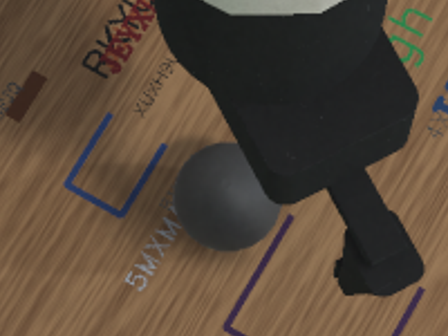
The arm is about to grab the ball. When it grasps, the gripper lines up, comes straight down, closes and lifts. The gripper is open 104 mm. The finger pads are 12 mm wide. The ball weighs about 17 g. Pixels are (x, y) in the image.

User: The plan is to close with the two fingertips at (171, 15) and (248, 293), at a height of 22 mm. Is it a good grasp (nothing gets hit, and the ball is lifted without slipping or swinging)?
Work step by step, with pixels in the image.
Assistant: Way in: clear.
The fingers overlap it by 16 mm from their tips.
Width at the pads: 36 mm
Once gripped, the pads press on it about 10° from head-on.
Weight: about 17 g
Center of mass: (227, 196), 2 mm horizontally from the middle of where it's gripped
The pads can hold that.
Answer: Yes
